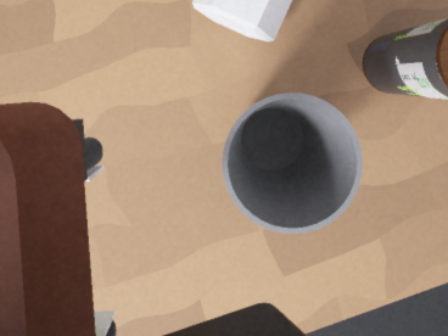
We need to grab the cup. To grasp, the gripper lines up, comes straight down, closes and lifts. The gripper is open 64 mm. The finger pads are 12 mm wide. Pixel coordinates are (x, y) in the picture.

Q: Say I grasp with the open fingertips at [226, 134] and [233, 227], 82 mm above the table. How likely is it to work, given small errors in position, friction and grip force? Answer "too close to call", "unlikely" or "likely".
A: unlikely
